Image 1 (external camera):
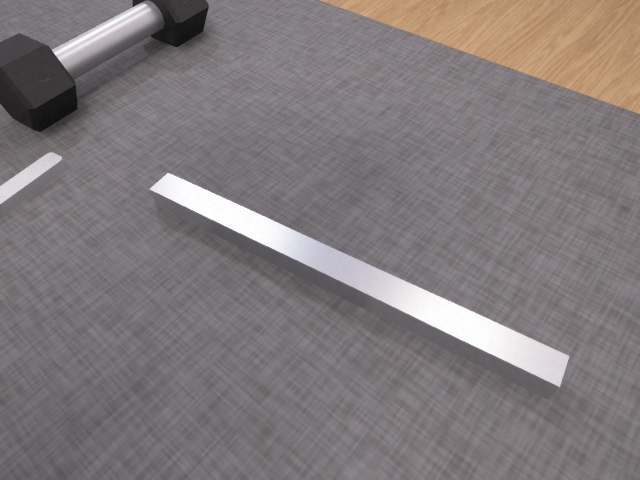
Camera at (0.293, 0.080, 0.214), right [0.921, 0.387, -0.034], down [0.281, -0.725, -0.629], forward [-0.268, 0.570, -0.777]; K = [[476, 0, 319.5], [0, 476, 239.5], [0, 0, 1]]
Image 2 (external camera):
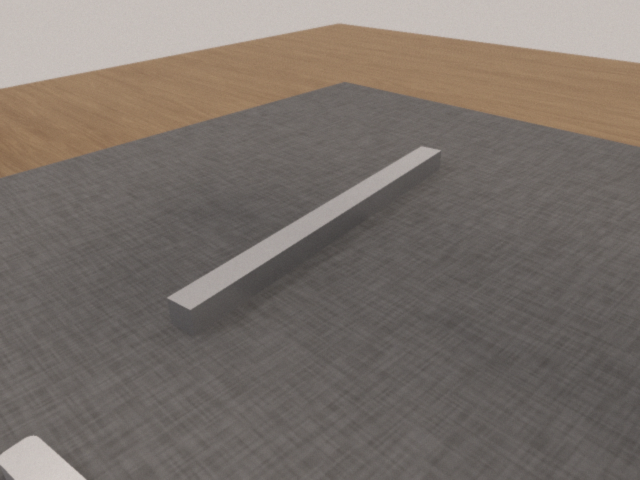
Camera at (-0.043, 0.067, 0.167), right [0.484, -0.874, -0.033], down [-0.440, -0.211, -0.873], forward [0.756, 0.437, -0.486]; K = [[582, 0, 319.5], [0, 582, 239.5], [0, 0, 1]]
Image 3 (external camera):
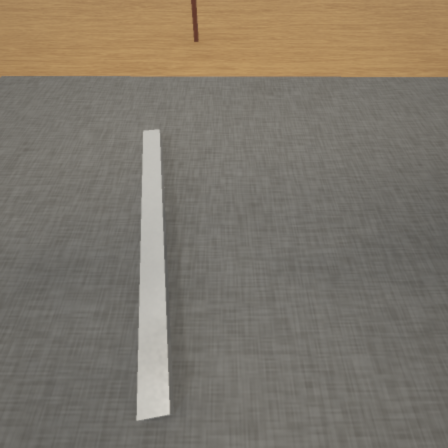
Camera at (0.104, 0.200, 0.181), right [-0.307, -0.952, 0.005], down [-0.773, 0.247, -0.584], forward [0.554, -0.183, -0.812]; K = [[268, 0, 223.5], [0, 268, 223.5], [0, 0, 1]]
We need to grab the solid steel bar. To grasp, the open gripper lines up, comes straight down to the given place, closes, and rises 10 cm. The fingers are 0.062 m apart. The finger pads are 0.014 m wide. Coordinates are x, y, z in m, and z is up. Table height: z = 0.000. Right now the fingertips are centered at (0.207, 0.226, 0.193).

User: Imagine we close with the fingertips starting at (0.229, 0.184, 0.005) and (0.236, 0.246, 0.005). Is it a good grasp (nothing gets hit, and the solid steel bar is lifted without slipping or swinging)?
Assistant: Yes.
